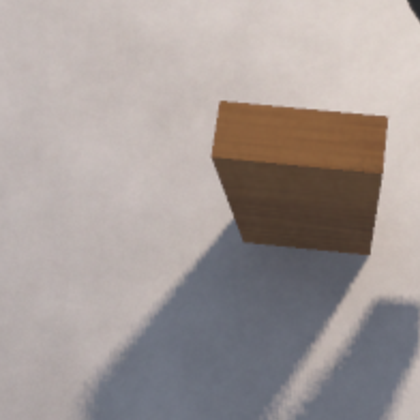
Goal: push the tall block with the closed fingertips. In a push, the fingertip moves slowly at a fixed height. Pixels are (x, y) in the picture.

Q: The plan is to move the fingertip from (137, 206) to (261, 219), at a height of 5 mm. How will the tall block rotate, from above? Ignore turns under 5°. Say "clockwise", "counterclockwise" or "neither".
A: neither
